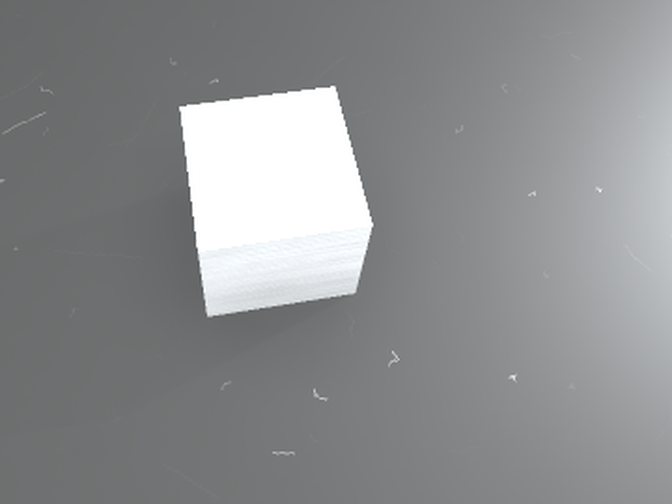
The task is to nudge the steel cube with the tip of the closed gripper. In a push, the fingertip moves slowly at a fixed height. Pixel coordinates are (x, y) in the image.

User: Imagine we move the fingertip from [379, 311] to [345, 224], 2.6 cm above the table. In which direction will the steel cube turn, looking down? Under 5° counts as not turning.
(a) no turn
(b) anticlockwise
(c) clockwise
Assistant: b
